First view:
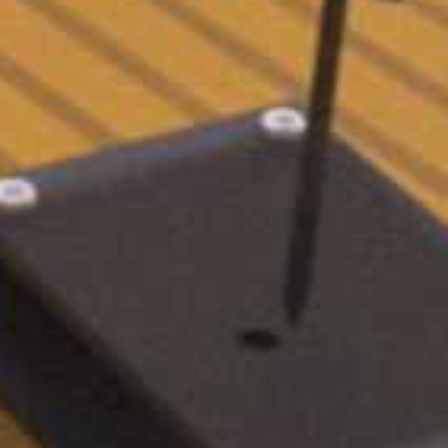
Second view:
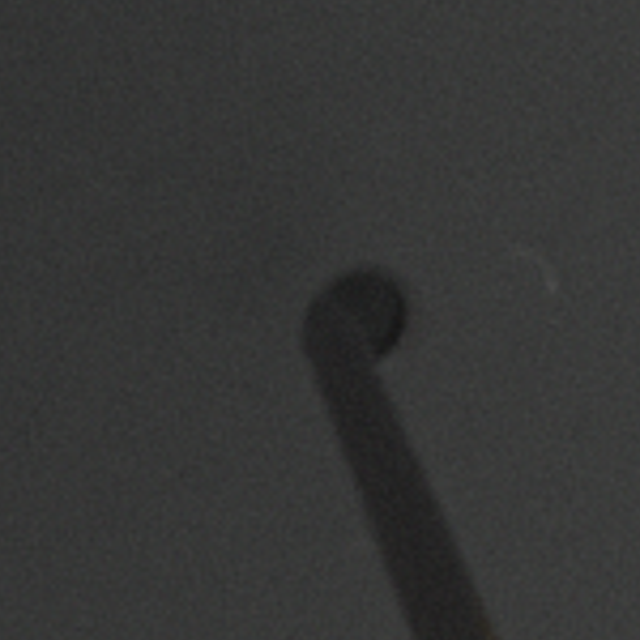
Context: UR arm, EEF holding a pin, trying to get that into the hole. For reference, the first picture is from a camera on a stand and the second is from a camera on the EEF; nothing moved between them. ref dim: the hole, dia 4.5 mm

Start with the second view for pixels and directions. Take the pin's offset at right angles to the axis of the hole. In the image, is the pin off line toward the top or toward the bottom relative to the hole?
Toward the top

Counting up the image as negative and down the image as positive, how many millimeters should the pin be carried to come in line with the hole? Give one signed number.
+2 mm

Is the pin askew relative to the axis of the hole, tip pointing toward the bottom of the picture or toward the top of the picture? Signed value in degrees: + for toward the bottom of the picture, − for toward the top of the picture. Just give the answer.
-5

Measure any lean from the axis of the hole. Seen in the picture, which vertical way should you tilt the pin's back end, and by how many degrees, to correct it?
Up, 5°

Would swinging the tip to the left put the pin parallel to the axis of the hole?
yes

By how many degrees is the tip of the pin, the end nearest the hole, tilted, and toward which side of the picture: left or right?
5° to the right

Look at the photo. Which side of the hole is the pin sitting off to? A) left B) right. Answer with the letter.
A
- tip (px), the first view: (291,330)
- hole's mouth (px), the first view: (260,336)
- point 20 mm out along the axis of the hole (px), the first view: (277,187)
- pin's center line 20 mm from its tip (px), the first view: (312,170)
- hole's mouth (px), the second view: (364,324)
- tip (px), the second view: (315,298)
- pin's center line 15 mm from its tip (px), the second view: (374,442)
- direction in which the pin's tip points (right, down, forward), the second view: [-0.28, -0.21, 0.94]
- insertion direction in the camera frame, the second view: [-0.36, -0.12, 0.93]
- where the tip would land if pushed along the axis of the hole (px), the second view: (308,290)
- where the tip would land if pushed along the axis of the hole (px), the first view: (289,339)

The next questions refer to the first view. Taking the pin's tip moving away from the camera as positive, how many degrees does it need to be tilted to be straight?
7°
